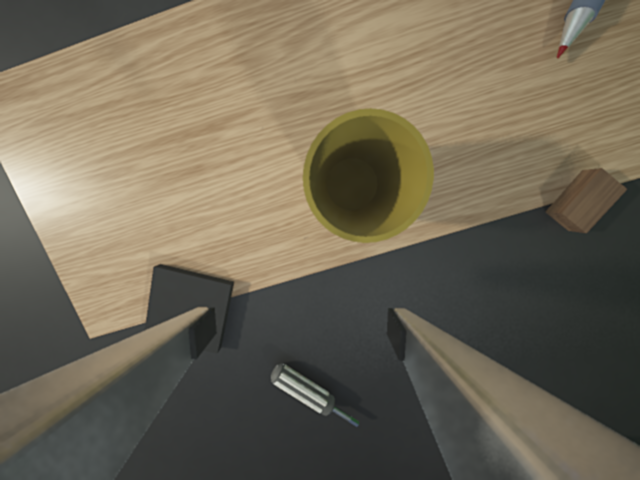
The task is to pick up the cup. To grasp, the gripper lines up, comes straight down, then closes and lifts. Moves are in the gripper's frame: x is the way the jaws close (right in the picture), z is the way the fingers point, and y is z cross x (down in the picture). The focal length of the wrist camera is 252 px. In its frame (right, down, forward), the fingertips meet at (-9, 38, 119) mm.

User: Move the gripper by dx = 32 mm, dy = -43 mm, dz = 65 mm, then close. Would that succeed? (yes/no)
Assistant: yes

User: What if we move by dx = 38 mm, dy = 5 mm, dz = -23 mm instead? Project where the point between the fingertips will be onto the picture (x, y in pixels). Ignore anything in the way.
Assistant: (395, 361)

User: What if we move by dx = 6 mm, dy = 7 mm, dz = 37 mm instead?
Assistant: (316, 303)

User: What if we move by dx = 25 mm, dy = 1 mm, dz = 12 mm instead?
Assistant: (351, 310)
